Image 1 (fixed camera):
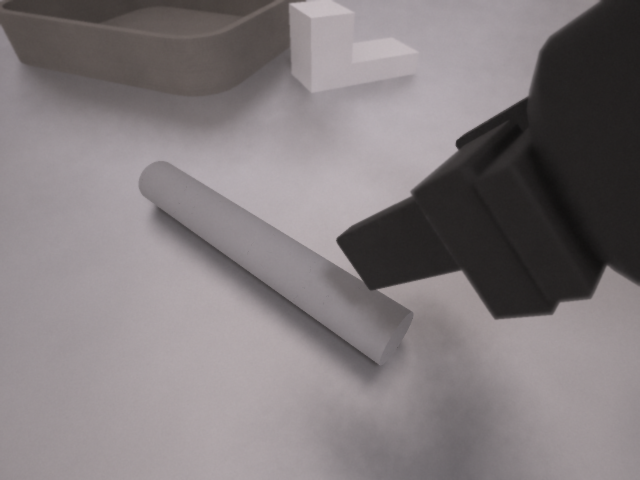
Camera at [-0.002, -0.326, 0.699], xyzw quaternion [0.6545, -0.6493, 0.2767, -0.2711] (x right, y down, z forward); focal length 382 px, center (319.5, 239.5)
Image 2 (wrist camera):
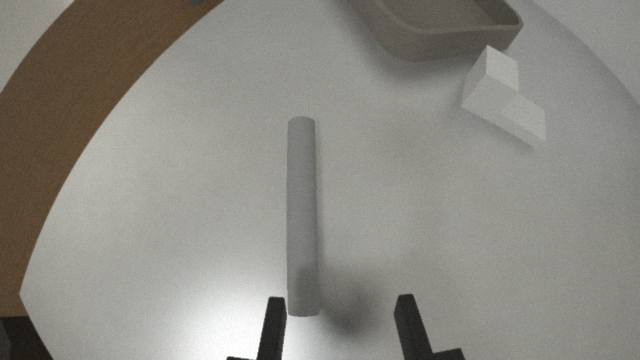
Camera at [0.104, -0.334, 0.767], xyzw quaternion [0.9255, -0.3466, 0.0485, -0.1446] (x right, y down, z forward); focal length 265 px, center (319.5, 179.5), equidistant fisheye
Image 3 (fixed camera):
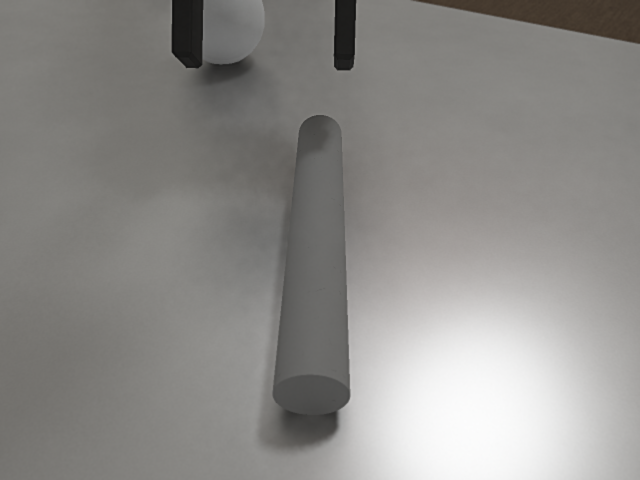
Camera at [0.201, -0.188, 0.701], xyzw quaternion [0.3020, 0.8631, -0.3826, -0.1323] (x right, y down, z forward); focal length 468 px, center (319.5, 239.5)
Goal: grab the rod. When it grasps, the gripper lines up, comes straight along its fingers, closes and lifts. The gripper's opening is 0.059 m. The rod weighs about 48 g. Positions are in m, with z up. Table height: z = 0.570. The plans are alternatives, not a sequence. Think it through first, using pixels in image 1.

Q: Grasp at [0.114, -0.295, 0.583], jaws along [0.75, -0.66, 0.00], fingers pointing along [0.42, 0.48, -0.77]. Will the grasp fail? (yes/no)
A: Open fingertips: [186, 283] and [292, 210]
Their height above the table: 0.013 m
Way in: clear.
The fingers overlap it by 0.019 m from their tips.
Width at the pads: 0.021 m
Once gripped, the pads press on it head-on.
Weight: about 48 g
Center of mass: [254, 244]
The pads can hold that.
Answer: no

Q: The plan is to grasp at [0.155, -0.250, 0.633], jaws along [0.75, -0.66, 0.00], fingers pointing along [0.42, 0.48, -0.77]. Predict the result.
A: Open fingertips: [62, 109] and [195, 65]
Their height above the table: 0.063 m
Way in: clear.
Between the pads: nothing. They close 0.056 m to the side of it.
Answer: The fingers miss it, and close on air.

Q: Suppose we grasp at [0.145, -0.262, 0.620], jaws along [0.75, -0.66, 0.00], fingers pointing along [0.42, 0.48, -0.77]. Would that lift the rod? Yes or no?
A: Open fingertips: [95, 155] and [221, 104]
Their height above the table: 0.050 m
Way in: clear.
Between the pads: nothing. They close 0.030 m short of it.
Answer: No

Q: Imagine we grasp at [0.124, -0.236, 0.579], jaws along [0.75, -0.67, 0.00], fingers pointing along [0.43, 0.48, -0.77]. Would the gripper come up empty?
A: Open fingertips: [50, 268] and [175, 202]
Their height above the table: 0.009 m
Way in: a finger hits the rod at [202, 194].
Answer: Yes

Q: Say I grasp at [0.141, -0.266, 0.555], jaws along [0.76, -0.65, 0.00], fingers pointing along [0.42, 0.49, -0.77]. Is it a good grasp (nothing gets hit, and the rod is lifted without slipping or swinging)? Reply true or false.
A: Open fingertips: [154, 276] and [246, 217]
Their height above the table: -0.015 m
Way in: a finger hits the table at [273, 211].
Answer: false
